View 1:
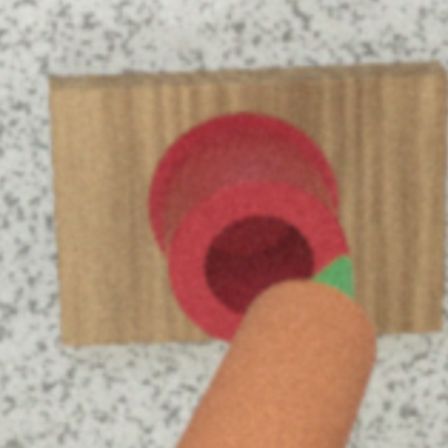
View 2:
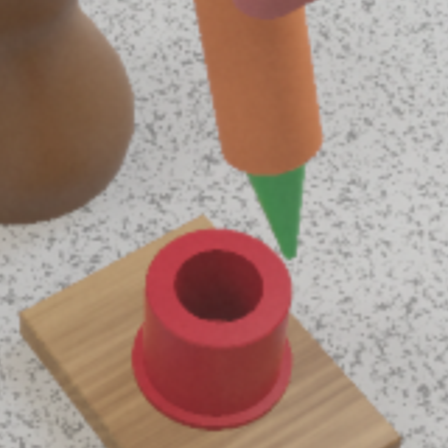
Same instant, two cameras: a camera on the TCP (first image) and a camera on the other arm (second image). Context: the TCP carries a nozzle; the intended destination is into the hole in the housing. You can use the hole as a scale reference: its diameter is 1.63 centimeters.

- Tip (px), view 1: (343, 263)
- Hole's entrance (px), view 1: (259, 266)
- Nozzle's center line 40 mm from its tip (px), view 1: (280, 407)
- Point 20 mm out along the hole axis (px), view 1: (275, 327)
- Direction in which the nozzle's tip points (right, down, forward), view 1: [0.33, -0.29, 0.90]
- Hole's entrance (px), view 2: (218, 285)
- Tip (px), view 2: (290, 255)
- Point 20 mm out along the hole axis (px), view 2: (225, 218)
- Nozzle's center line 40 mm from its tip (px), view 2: (258, 60)
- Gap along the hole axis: 0.0154 m
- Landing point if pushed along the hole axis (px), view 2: (282, 306)
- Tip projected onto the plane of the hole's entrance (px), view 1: (327, 220)

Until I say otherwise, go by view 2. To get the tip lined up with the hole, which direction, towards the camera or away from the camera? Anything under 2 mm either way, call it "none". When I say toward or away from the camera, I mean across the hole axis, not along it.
Away

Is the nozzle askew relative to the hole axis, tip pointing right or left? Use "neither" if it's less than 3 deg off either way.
Right

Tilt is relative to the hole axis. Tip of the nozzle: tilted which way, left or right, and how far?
13° to the right

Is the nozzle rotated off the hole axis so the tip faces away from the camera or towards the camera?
Towards

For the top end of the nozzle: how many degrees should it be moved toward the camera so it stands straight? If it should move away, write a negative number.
+14°

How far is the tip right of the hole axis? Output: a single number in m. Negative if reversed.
0.0118

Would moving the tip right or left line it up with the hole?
Left
